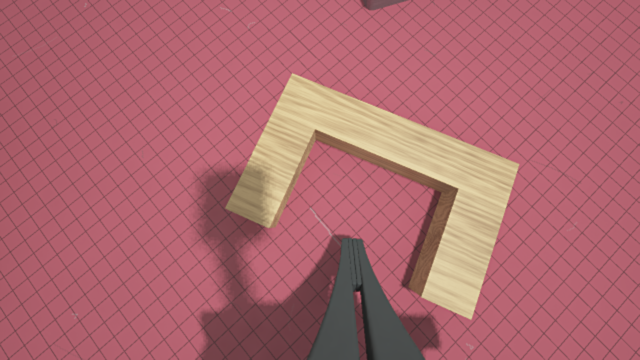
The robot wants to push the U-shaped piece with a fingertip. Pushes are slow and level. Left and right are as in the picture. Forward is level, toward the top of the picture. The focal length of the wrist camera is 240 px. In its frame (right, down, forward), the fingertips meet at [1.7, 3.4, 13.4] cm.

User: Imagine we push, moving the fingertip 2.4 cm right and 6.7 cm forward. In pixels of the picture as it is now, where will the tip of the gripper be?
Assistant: [388, 128]

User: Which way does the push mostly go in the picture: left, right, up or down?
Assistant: up

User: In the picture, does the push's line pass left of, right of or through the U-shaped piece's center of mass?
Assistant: Through it

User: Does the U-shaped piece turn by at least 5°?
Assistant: No

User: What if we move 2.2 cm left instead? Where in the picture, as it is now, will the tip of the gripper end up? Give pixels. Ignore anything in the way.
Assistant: [311, 241]

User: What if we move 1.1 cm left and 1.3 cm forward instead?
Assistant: [330, 218]

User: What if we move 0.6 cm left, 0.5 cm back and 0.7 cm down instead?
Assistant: [340, 249]
